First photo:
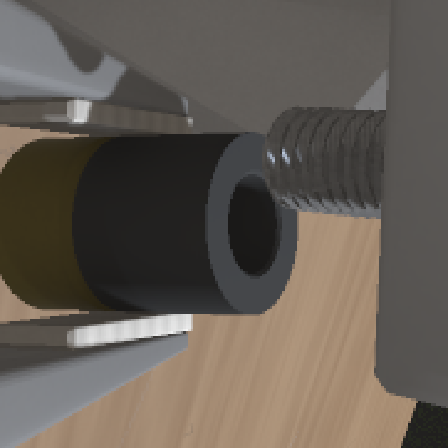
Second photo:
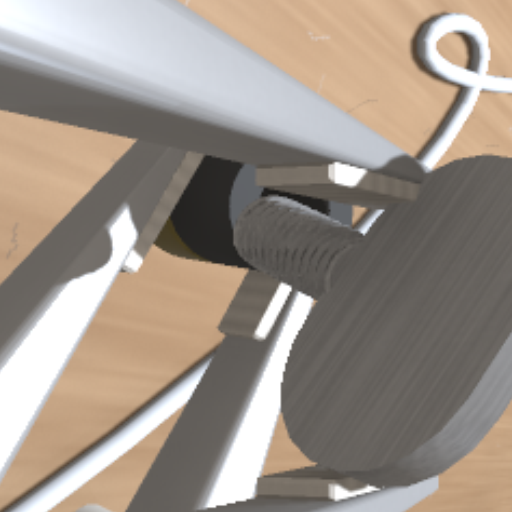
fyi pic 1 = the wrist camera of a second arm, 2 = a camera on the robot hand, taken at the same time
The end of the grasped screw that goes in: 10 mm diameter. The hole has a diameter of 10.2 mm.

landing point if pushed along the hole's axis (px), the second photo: (234, 226)

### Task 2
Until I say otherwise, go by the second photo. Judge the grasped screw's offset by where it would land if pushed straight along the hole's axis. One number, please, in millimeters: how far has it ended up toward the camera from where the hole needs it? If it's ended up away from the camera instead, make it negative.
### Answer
+8.4 mm
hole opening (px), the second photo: (295, 209)
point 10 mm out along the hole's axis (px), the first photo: (344, 223)
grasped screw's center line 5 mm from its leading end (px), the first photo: (336, 161)
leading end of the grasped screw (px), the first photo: (294, 158)
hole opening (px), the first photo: (256, 223)
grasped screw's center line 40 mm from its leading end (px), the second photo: (473, 334)
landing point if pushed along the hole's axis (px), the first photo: (221, 160)
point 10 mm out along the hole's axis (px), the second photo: (339, 214)
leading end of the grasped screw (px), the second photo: (269, 231)

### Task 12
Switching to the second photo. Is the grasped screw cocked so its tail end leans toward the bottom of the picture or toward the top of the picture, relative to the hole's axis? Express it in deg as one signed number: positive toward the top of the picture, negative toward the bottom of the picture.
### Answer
-12.0

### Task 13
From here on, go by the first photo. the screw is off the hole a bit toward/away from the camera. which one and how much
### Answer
toward, 6.4 mm

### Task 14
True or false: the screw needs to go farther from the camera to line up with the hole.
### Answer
True

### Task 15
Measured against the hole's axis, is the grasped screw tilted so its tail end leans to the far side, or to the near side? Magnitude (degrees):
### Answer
near side, 11.2°

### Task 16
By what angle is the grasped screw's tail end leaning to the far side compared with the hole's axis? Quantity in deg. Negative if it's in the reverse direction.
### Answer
-11.2
